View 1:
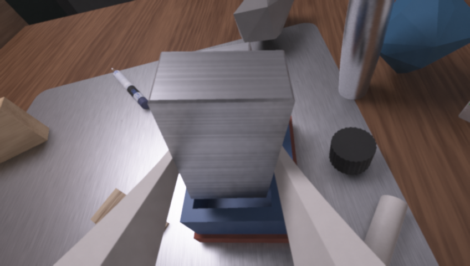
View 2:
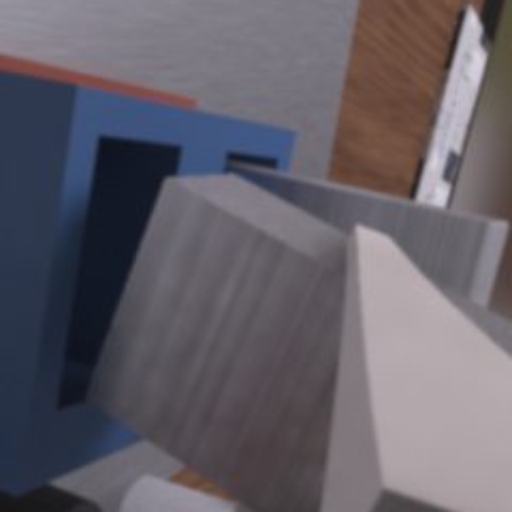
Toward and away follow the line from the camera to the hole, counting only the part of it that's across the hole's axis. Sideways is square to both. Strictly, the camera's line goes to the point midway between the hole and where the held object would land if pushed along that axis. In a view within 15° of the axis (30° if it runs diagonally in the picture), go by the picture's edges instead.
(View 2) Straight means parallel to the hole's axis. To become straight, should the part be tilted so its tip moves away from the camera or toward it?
It should be tilted so its tip moves away from the camera.
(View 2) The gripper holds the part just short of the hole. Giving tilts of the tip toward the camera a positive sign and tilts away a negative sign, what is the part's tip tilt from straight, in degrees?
+2°
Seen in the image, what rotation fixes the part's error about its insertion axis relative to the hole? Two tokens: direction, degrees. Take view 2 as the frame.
clockwise 4
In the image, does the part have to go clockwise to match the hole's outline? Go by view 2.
Yes.
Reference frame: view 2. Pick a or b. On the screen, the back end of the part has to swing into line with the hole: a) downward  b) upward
b
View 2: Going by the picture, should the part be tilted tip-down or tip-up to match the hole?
tip-down
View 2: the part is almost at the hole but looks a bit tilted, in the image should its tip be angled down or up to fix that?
its tip should be angled down.
